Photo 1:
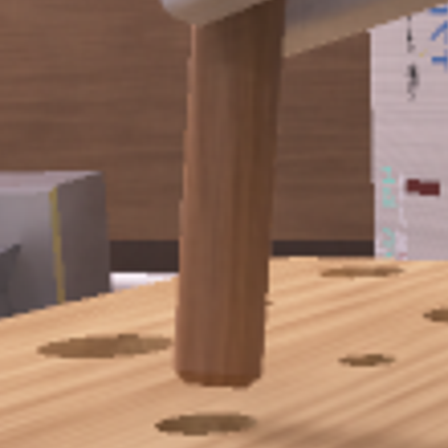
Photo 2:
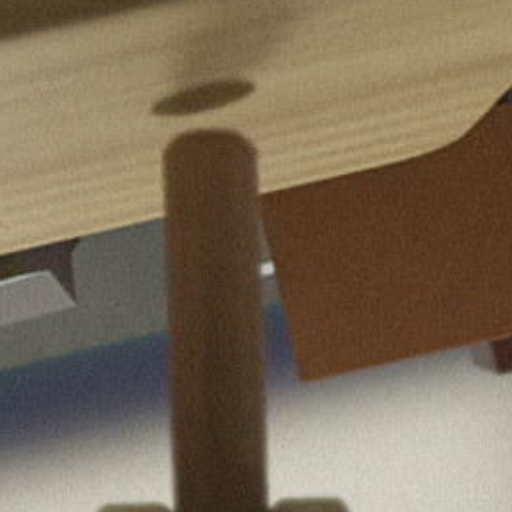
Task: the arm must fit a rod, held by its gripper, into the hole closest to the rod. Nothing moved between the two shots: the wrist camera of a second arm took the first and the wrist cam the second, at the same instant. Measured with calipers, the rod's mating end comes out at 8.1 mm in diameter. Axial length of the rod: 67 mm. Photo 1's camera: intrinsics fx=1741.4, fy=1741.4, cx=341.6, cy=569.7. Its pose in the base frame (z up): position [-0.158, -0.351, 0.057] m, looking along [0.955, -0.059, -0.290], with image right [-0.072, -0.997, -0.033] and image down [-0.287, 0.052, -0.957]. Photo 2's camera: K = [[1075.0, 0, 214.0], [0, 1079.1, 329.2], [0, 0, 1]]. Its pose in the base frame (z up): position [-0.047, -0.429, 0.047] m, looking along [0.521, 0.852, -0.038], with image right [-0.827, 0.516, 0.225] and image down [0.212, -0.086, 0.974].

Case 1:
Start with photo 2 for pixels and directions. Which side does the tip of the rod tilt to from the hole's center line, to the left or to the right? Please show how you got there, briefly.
Tip at [209, 136]
30 mm back along its center line: [220, 493]
If it were straight, that would be at [289, 483]
The difference has a component of 69.2 px to the left
At about 11.95 px/mm, that's 69.2 / 11.95 = 5.8 mm
Its tail end leans asin(5.8 / 30) = 11° that way, so its tip points to the right
Answer: right
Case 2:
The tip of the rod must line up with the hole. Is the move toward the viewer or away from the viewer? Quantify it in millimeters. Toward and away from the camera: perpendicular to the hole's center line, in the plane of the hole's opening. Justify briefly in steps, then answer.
Photo 2: tip at [209, 136], hole at [203, 99]
Photo 1: tip at [216, 386], hole at [206, 423]
Let g be the gap along the axis, d the offset away from photo 2's camera, and s the offset to the right in photo 2
s ≈ -0.2 mm
In photo 2 it looks 3.1 mm out along the axis: 0.97 g + 0.24 d = 3.1
In photo 1 it looks 1.1 mm across the axis (right is positive): -0.86 d - 0.5 s = 1.1
Solving: g = 3.5 mm, d = -1.2 mm
Answer: 1.2 mm away
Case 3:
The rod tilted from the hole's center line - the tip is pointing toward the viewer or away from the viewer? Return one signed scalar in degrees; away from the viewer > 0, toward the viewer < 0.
1
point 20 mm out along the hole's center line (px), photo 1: [194, 200]
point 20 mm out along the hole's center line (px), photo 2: [255, 326]
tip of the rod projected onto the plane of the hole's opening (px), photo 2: [200, 96]
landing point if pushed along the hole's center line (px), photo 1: [218, 424]
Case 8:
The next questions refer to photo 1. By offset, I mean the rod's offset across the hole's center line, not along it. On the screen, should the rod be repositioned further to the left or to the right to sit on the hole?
It should be repositioned further to the left.
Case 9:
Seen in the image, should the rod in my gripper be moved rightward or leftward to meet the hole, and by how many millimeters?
Leftward, 1.1 mm
